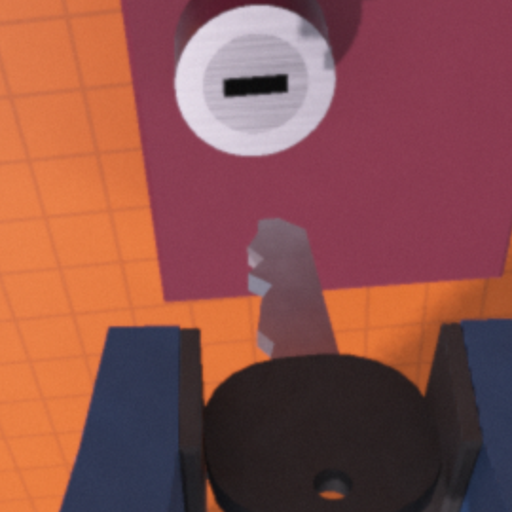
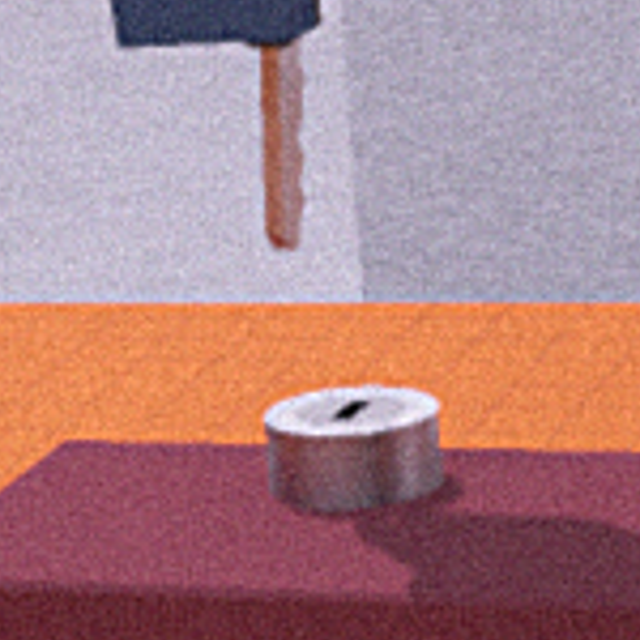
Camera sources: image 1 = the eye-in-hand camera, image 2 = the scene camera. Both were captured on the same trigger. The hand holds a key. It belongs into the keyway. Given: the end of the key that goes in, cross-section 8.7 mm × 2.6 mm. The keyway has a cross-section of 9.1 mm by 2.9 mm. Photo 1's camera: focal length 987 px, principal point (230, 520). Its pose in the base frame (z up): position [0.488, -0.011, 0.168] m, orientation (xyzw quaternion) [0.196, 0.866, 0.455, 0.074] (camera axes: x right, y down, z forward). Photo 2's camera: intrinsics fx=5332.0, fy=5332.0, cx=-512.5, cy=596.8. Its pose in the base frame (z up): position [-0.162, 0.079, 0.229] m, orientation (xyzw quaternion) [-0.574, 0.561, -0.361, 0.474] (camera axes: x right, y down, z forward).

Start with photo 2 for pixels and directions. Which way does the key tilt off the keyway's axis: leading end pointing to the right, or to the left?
left

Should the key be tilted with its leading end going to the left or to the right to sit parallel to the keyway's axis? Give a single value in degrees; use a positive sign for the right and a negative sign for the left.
3
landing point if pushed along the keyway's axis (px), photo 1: (257, 129)
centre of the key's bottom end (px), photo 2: (287, 246)
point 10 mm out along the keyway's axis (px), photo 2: (345, 336)
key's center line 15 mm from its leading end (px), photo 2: (284, 135)
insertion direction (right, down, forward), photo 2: [0.12, 0.95, 0.29]

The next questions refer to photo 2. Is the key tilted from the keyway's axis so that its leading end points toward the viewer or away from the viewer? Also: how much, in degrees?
away, 5 deg

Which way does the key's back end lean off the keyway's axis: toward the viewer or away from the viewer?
toward
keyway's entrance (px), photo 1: (255, 85)
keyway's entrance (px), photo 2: (350, 410)
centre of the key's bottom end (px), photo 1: (268, 227)
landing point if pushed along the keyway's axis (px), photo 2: (299, 410)
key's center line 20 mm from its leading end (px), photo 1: (291, 324)

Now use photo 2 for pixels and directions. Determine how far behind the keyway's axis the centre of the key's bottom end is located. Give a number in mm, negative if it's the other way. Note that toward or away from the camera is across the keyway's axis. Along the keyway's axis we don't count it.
2.2

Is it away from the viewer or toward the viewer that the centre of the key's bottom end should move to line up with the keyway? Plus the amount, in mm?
toward, 2.2 mm
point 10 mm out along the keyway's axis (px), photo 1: (260, 127)

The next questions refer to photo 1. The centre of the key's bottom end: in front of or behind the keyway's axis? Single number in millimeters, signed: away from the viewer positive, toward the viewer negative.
6.8
